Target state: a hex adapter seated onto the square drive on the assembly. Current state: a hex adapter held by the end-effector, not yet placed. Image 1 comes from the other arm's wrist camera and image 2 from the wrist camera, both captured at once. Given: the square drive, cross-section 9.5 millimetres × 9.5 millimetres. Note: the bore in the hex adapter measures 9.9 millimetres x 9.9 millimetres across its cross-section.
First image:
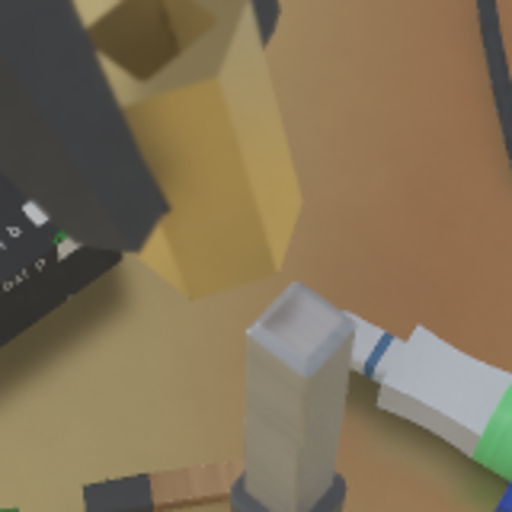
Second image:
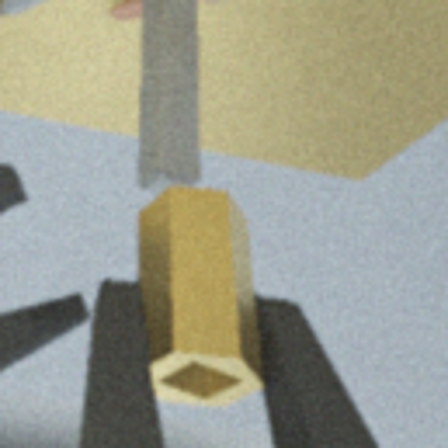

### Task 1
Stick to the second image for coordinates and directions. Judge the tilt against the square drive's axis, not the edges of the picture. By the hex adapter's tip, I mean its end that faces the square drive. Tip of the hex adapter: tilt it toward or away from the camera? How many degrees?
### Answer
Toward, 12°
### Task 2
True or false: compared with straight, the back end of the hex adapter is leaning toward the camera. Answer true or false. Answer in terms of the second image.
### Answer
true
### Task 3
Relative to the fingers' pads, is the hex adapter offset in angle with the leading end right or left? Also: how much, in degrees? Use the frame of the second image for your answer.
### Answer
3 deg right
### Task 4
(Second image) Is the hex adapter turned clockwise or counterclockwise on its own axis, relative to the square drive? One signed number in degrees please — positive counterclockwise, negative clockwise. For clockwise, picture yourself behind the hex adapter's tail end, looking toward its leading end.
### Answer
-6
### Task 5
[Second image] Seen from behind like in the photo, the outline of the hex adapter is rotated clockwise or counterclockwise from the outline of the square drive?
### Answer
clockwise
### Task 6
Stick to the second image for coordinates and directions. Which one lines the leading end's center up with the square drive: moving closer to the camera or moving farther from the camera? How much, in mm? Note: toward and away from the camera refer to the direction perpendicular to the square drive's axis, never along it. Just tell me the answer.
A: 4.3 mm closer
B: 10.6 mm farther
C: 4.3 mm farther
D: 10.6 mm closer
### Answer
B
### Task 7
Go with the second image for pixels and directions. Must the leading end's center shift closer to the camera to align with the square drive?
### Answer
No
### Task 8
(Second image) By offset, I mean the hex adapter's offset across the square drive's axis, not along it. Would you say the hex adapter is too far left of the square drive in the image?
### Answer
No
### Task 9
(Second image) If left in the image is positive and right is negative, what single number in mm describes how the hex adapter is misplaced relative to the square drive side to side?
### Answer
-4.4 mm
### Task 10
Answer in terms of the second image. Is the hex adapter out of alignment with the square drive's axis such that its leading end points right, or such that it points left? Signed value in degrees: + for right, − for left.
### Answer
-1
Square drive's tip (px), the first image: [302, 322]
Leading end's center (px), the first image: [218, 229]
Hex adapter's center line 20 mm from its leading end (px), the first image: [178, 114]
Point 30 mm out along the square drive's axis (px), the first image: [314, 174]
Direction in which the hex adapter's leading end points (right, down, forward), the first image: [0.18, 0.54, 0.82]
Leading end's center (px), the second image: [192, 214]
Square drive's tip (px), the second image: [168, 188]
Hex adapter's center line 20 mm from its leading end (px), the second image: [196, 311]
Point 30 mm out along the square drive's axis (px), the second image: [167, 336]
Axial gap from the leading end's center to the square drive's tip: 10.4 mm
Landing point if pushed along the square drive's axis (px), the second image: [191, 164]
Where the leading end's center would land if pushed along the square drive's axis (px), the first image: [219, 276]
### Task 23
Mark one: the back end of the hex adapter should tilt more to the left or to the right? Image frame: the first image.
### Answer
right
